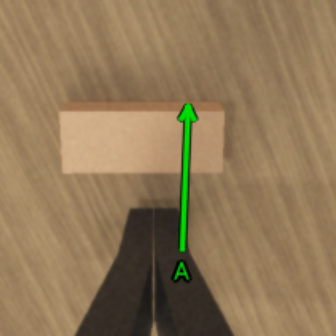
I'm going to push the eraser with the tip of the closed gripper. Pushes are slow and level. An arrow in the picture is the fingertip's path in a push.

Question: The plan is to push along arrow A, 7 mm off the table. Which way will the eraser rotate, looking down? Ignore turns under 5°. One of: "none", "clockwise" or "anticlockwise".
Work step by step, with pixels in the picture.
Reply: The push goes from (182, 249) to (188, 106).
In the picture, it goes mostly up.
The center of mass is at (142, 136).
The push's line passes right of the center of mass.
Pushing up, right of the center of mass, turns it counterclockwise.
Answer: anticlockwise
